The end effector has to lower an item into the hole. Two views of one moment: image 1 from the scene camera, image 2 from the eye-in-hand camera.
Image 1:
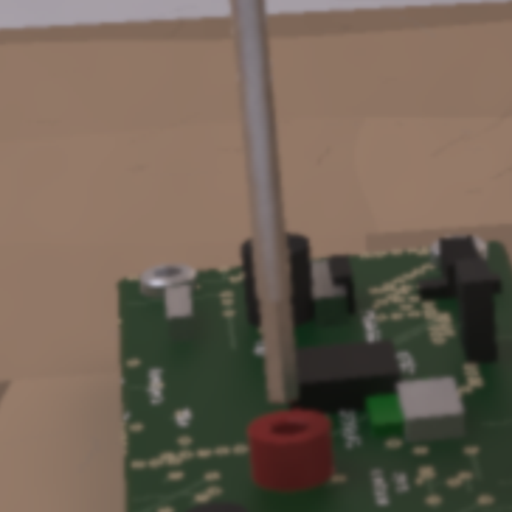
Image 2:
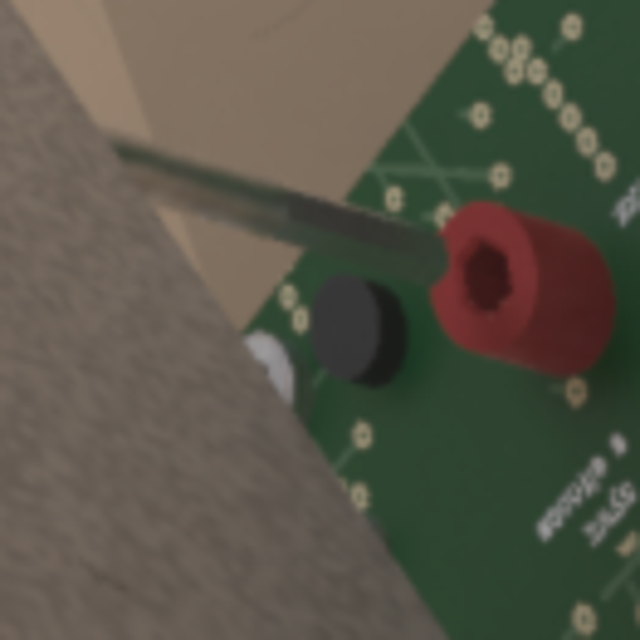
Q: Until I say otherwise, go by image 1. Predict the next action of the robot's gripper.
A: It's lined up and straight, so push it straight in.

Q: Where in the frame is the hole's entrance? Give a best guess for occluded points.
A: (289, 426)

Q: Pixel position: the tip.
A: (283, 398)

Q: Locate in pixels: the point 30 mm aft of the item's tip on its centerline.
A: (254, 80)

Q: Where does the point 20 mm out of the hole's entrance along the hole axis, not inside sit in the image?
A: (270, 218)

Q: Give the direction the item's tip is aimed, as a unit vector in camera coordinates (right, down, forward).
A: [0.08, 0.94, 0.34]

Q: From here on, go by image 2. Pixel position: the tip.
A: (432, 259)

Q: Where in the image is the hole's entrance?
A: (482, 276)

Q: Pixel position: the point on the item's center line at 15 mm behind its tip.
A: (183, 181)

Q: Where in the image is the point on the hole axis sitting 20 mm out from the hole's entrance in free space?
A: (149, 173)

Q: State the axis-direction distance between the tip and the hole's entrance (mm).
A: 2.8 mm

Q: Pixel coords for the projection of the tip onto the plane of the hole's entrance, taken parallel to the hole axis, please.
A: (479, 273)

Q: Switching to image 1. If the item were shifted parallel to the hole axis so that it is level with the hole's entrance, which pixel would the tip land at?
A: (286, 427)
